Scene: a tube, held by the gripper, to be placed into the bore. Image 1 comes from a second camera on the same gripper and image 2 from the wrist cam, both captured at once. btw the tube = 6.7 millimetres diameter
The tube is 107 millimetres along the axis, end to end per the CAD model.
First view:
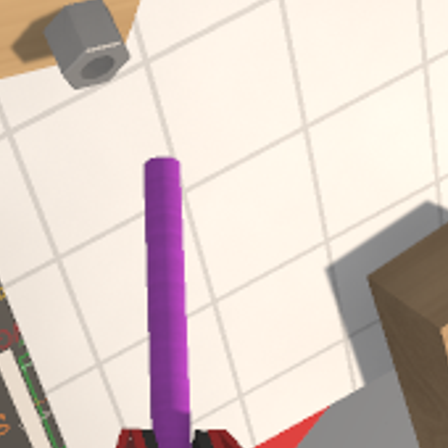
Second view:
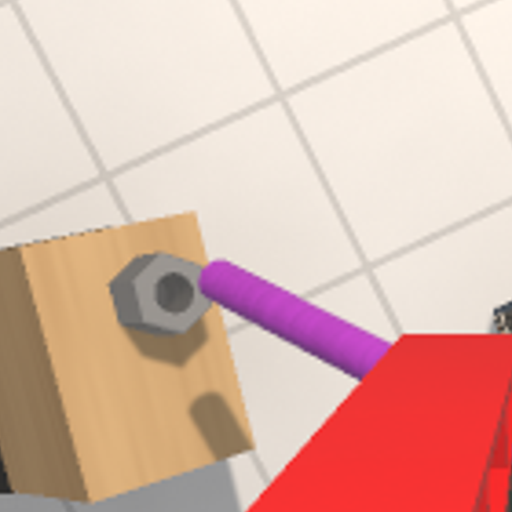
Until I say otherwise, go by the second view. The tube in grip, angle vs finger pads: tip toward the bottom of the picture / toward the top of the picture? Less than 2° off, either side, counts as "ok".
ok
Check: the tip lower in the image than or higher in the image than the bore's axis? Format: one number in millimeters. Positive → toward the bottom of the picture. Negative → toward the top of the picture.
-1.3
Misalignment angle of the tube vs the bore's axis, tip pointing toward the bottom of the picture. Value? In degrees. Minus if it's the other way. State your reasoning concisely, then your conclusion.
Tip at (217, 280)
30 mm back along its center line: (333, 340)
If it were straight, that would be at (316, 268)
The difference has a component of 74.1 px toward the bottom of the picture
At about 7.11 px/mm, that's 74.1 / 7.11 = 10.4 mm
Its tail end leans asin(10.4 / 30) = 20° that way, so its tip points toward the top of the picture
Final answer: -20
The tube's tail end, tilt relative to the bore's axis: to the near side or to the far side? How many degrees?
far side, 4°
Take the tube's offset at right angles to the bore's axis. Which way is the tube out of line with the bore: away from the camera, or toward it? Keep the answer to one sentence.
It is out of line toward the camera.
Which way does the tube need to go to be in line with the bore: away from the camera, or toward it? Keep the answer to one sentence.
It needs to go away from the camera.
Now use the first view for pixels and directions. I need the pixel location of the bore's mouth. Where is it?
(97, 67)
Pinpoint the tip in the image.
(161, 165)
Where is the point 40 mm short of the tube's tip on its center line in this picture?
(169, 376)
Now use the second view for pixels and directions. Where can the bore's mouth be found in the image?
(174, 293)
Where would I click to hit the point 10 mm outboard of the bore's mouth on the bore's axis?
(200, 290)
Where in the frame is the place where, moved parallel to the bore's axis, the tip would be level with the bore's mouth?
(149, 288)
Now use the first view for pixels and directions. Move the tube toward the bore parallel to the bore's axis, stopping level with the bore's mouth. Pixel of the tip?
(110, 52)
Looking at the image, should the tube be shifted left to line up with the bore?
Yes
